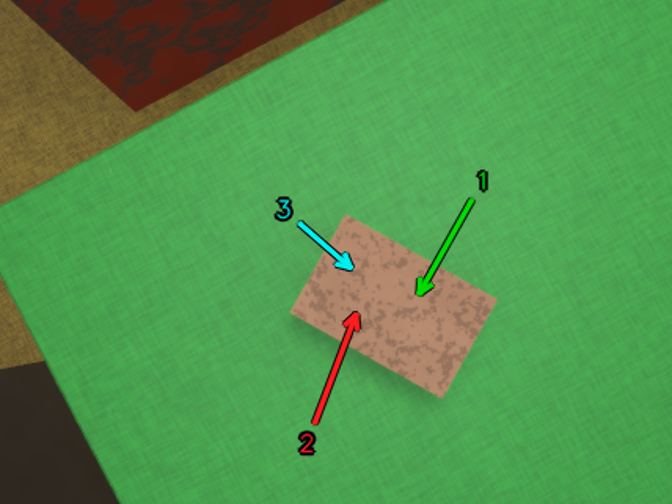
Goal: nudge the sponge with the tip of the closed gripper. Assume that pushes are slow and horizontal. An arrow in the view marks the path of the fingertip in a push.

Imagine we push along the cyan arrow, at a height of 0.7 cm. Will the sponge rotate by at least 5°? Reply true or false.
false
